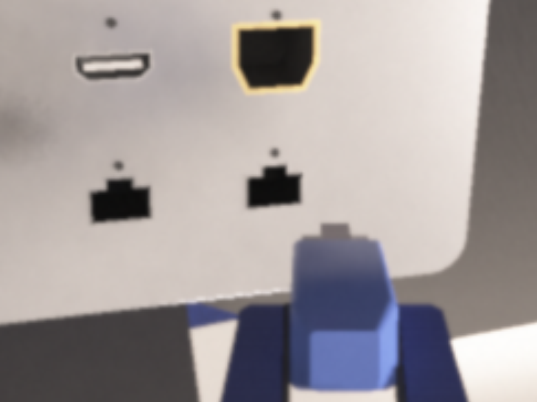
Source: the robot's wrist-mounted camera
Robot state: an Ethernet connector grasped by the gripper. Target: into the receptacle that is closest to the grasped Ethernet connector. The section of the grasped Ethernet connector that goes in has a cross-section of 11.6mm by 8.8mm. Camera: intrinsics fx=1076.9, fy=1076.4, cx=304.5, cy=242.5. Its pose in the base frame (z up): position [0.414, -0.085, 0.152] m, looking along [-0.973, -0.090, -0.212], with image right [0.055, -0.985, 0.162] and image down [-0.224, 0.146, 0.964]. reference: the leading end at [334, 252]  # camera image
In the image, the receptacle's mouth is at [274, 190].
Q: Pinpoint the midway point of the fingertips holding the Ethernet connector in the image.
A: [340, 312]

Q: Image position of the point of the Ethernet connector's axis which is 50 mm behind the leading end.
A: [344, 356]

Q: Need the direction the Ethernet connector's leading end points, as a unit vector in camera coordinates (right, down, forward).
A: [0.00, -0.27, 0.96]

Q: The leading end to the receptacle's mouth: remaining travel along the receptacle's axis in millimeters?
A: 41.5 mm

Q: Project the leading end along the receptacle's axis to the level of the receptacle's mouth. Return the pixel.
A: [273, 169]

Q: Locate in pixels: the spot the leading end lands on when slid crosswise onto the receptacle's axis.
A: [335, 276]

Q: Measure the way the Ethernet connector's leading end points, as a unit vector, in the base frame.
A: [-0.88, -0.13, -0.46]

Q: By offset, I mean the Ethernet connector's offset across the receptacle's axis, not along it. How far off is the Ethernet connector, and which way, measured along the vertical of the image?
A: 4.9 mm toward the top

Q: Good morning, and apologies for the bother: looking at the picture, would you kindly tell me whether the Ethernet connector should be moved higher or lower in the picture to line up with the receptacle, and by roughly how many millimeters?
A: Lower, by 4.9 mm

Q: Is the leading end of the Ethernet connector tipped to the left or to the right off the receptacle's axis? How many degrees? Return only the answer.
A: Right, 17°

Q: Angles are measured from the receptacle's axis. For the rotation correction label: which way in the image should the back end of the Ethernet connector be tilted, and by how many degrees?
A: Right, 17°

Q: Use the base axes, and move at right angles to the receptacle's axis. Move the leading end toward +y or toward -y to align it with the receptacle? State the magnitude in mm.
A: +y, 0.2 mm

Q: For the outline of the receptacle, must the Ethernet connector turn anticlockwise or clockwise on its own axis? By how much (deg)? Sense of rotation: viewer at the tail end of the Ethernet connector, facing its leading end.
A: 0°

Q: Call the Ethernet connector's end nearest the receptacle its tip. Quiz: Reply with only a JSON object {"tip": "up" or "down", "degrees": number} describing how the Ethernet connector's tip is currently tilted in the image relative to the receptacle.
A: {"tip": "down", "degrees": 10}

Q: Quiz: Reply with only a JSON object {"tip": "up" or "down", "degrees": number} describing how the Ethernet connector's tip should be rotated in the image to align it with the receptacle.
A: {"tip": "up", "degrees": 10}

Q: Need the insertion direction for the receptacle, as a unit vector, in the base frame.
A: [-0.76, 0.15, -0.63]

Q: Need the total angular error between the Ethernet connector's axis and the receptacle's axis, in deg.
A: 19°
